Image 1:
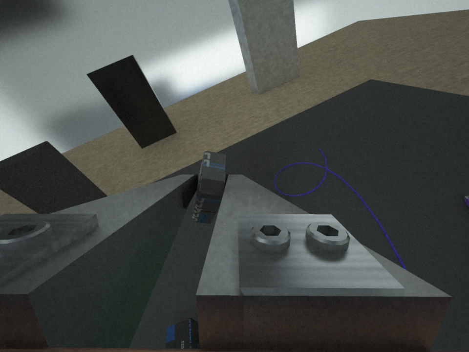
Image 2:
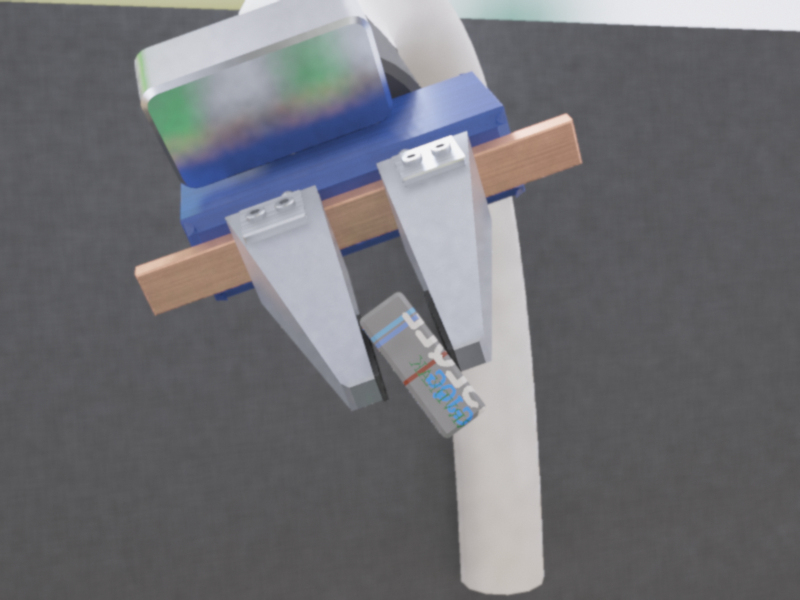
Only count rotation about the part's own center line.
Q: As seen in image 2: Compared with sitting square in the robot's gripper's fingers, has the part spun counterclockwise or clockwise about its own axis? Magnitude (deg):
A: Counterclockwise, 16.9 degrees
